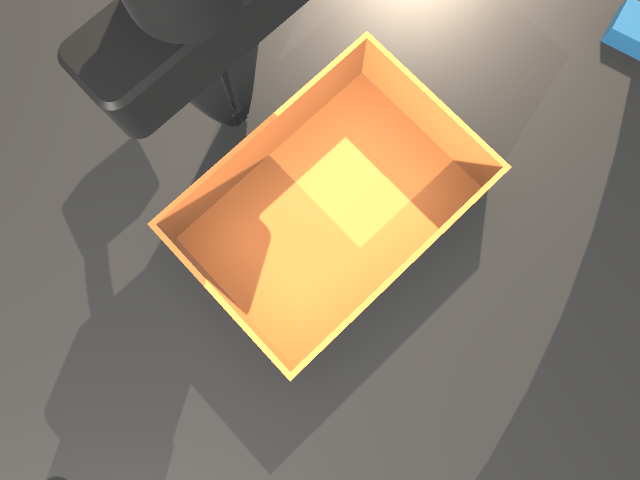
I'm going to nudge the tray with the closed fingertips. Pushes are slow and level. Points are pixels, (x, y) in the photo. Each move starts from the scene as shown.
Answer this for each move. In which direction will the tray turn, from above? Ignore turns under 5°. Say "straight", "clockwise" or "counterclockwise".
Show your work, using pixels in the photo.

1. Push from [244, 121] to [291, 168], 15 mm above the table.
Center of mass: [330, 207]
The line of the push goes through the center of mass.
That leaves almost no lever to turn it.
Answer: straight

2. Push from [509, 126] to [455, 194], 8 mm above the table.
Center of mass: [330, 207]
Looking along the push, its line passes 64 mm left of the center of mass.
Pushing on the left turns it clockwise.
Answer: clockwise

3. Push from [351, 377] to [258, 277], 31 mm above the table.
Center of mass: [330, 207]
Looking along the push, its line passes 72 mm left of the center of mass.
Pushing on the left turns it clockwise.
Answer: clockwise

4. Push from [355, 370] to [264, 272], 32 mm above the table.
Center of mass: [330, 207]
Looking along the push, its line passes 67 mm left of the center of mass.
Pushing on the left turns it clockwise.
Answer: clockwise
